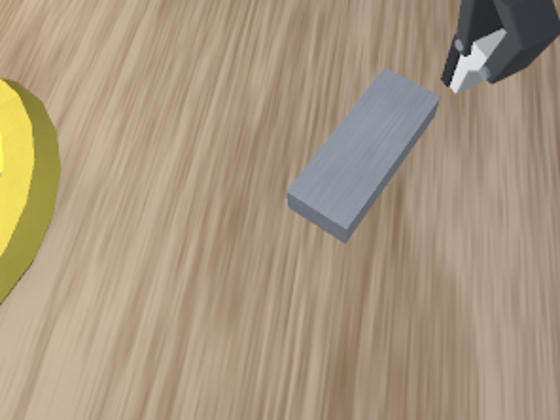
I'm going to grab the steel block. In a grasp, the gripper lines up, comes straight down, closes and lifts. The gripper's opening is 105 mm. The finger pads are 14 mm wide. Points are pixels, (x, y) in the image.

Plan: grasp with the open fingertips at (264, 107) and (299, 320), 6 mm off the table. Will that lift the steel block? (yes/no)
no
